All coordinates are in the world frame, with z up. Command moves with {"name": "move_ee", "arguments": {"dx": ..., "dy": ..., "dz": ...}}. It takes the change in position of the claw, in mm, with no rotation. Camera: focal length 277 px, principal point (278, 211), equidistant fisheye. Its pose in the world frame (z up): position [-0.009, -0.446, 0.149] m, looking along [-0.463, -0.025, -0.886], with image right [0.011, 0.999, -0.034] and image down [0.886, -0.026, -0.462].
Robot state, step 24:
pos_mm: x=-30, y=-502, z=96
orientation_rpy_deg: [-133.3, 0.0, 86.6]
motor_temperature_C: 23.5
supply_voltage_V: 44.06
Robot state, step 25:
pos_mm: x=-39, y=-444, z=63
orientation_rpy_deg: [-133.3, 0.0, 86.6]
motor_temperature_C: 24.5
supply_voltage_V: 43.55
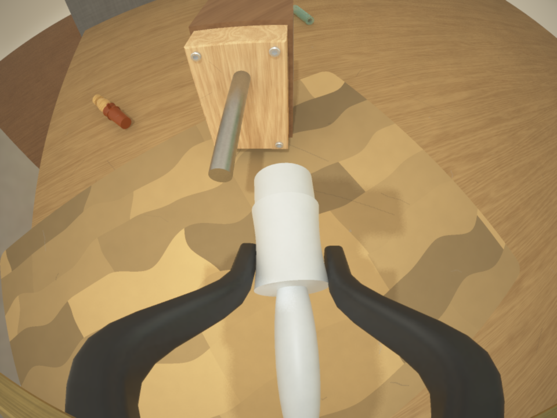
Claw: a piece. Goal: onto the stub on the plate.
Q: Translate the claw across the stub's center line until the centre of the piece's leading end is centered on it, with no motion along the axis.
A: {"name": "move_ee", "arguments": {"dx": -1, "dy": -23, "dz": -1}}
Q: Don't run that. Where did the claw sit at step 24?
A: x=-30, y=-502, z=96
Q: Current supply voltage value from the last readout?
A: 43.55 V
